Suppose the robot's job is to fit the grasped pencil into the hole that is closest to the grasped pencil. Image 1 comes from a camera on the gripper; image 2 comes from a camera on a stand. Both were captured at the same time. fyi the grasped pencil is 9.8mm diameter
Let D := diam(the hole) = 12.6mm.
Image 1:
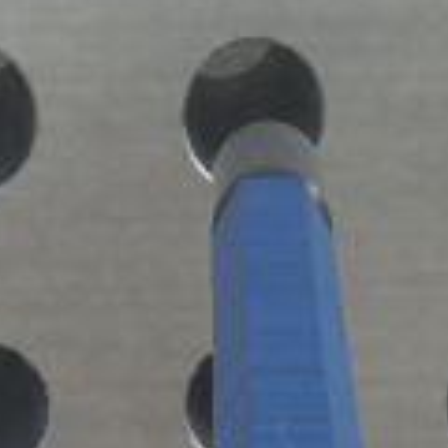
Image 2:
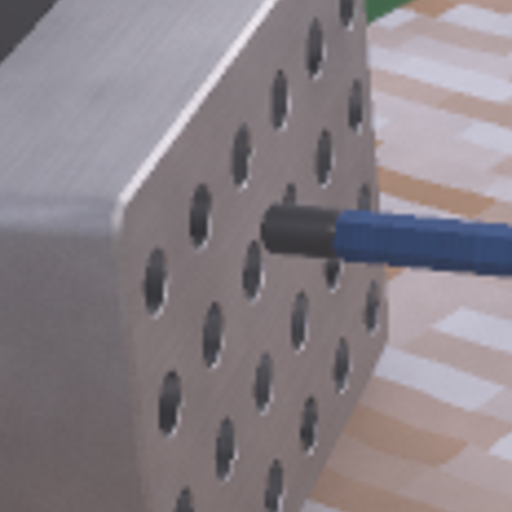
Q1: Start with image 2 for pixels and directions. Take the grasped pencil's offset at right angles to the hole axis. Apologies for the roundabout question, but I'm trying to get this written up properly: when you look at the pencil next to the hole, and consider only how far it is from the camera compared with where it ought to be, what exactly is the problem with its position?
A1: It's too far from the camera
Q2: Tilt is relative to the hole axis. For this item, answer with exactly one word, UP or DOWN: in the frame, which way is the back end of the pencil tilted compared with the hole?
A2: DOWN
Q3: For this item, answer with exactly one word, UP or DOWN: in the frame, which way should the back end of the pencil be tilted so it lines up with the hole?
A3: UP
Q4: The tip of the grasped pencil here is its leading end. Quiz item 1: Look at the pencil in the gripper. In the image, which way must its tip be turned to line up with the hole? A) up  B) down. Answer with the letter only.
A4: B
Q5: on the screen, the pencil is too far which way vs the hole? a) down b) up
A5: a
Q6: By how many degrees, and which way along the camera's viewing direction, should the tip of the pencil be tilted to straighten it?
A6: 4° toward the camera
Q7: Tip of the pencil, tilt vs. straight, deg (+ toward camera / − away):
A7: -4°
